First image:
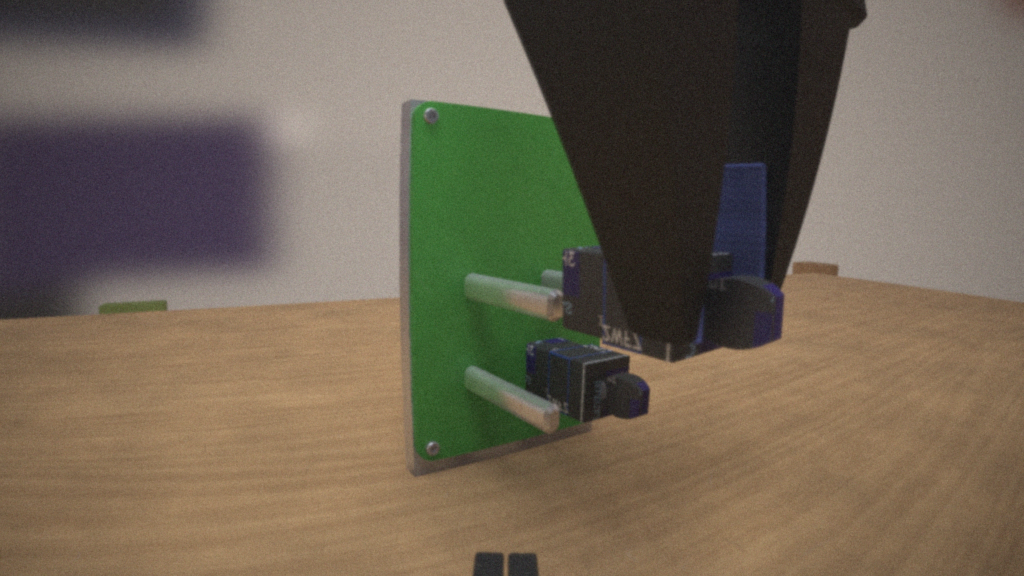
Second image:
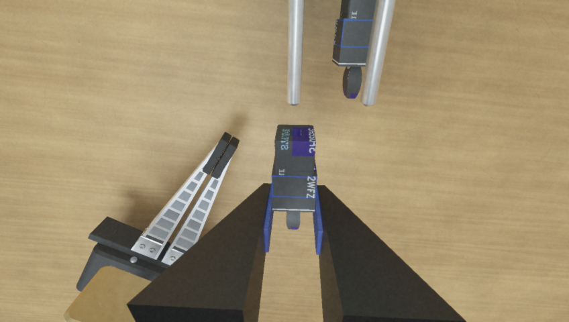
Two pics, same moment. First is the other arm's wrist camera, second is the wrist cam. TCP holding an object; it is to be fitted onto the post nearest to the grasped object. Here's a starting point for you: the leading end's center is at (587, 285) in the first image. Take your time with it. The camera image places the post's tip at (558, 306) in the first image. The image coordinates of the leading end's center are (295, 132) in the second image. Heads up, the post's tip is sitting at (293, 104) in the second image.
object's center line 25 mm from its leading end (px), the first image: (661, 298)
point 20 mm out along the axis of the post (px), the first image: (608, 318)
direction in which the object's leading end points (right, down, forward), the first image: [-0.56, -0.11, 0.82]
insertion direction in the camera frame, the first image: [-0.55, -0.12, 0.83]
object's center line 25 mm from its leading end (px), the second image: (294, 179)
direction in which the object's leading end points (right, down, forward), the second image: [0.00, -0.87, -0.50]
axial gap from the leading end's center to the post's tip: 10.9 mm
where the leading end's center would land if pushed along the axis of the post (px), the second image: (296, 108)
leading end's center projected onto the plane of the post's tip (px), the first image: (561, 281)
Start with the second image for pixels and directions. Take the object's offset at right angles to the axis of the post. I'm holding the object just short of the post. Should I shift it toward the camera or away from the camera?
I should shift it away from the camera.
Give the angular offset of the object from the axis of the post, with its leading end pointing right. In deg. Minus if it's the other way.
-0.5
